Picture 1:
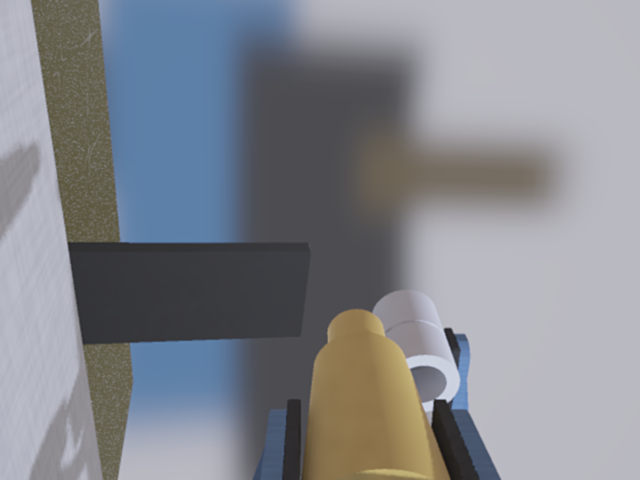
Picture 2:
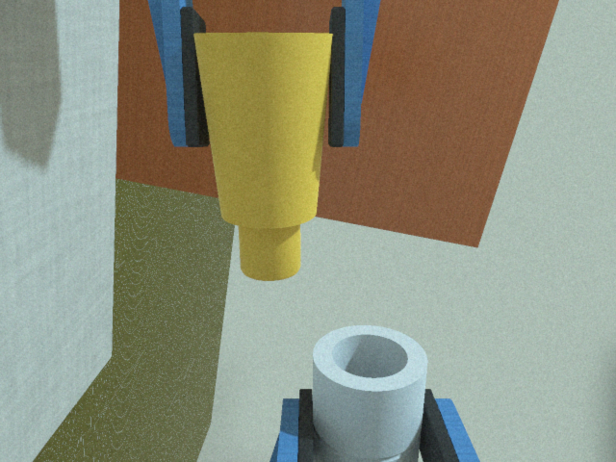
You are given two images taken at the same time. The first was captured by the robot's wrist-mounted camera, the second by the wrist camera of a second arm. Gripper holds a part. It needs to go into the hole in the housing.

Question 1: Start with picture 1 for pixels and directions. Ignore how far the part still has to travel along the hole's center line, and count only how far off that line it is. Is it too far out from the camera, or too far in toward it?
Too far in toward the camera, 26.2 mm.

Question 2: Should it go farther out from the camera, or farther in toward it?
Farther out from the camera, 26.2 mm.

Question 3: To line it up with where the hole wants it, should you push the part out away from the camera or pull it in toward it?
Push out

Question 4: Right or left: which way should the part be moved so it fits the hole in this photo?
right

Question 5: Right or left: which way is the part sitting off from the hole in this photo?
left

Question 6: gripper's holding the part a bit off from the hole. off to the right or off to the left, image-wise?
to the left
